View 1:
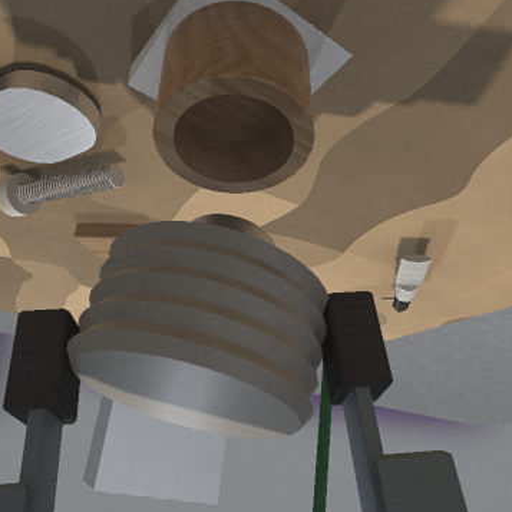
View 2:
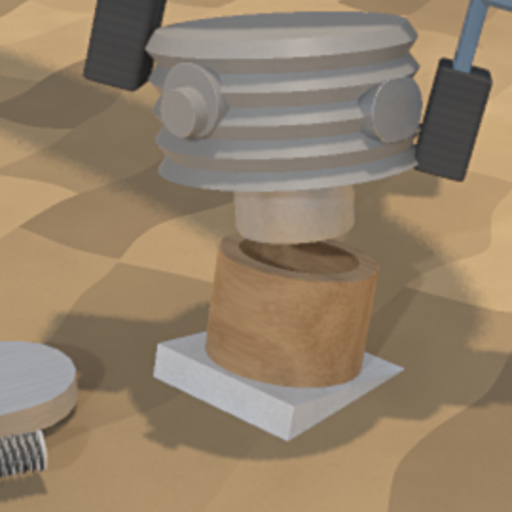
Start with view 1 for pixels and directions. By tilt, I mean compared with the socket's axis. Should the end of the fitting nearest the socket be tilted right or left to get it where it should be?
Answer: left

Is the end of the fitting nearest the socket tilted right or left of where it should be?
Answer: right

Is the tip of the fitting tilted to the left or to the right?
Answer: The tip is tilted to the right.

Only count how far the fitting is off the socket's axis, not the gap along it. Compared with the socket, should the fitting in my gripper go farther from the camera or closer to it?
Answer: It should go closer to the camera.

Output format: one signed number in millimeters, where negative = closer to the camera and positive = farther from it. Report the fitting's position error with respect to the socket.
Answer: 21

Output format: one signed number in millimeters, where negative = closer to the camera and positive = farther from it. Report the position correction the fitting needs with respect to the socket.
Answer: -21
